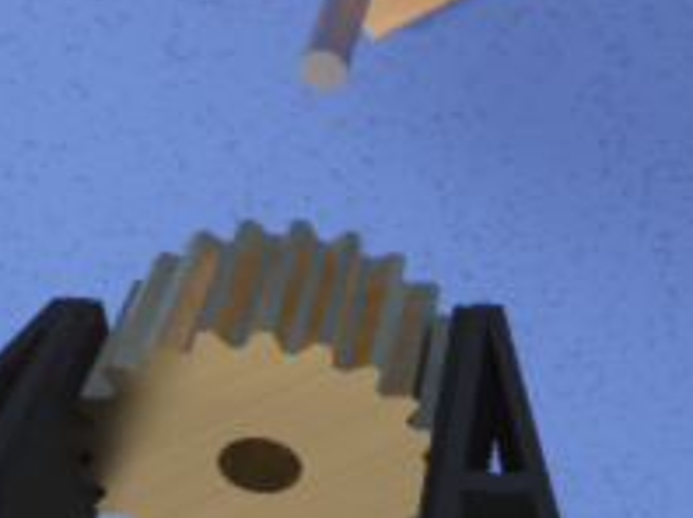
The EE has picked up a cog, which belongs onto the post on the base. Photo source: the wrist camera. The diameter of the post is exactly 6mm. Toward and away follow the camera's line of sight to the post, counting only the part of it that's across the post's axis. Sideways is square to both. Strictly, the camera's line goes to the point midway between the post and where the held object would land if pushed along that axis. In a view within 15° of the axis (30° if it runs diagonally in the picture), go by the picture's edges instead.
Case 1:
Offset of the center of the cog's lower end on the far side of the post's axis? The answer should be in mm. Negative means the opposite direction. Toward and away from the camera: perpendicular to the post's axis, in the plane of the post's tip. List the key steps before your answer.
Leading end at [295, 347], post at [322, 70]
Gap along the axis ≈ 36.2 mm
Pushed straight on, it lands at [363, 109]
Its miss has a component of 27.1 px away from the camera
Scale that way ≈ 6.26 px/mm
Offset = 27.1 / 6.26 = 4.3 mm
So: 4.3

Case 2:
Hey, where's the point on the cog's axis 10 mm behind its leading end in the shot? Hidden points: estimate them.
[270, 430]

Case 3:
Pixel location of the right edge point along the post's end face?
[346, 77]

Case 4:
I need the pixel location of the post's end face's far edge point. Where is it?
[317, 88]

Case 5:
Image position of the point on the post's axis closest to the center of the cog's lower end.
[242, 305]

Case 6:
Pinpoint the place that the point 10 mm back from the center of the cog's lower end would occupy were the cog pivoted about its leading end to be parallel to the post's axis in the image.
[270, 434]
